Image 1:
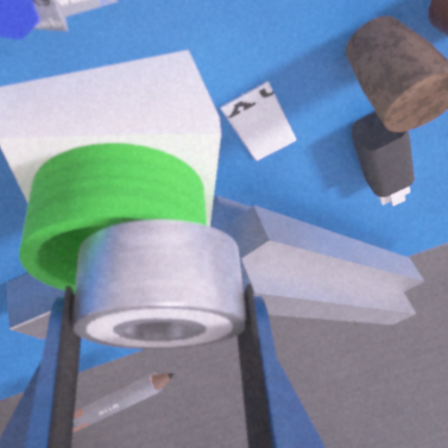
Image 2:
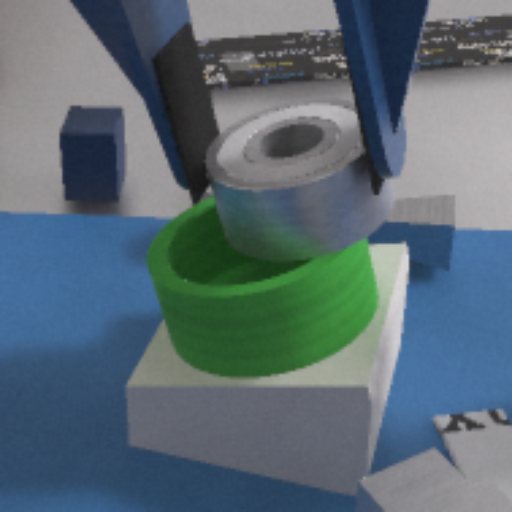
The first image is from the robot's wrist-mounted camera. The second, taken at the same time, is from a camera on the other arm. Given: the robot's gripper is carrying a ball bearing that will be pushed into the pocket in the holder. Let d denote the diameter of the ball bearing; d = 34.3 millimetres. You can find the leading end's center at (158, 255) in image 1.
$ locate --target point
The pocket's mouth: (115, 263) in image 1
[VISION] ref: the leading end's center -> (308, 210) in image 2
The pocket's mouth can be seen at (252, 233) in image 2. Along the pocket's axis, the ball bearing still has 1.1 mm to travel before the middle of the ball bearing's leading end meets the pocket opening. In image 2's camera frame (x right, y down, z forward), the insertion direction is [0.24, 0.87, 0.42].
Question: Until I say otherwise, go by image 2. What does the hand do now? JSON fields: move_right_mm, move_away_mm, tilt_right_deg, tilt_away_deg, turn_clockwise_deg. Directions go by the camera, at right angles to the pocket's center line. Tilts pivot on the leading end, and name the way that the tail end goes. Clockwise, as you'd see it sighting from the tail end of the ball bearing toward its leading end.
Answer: {"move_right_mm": -11.6, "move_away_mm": -2.2, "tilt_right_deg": 1, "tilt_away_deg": 3, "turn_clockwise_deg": 0}
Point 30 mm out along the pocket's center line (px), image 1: (107, 410)
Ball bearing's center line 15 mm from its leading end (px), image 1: (159, 326)
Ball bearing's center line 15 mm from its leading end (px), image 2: (291, 144)
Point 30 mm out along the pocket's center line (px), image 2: (216, 94)
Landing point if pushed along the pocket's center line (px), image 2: (309, 214)
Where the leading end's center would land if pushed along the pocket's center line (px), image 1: (158, 251)
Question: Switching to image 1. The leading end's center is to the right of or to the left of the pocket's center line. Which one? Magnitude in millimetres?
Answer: Right, 10 mm
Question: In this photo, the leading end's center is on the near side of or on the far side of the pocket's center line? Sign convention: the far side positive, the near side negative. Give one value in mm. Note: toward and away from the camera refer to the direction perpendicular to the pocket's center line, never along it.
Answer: -7
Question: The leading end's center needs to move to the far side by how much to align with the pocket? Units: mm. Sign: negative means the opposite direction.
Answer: 7
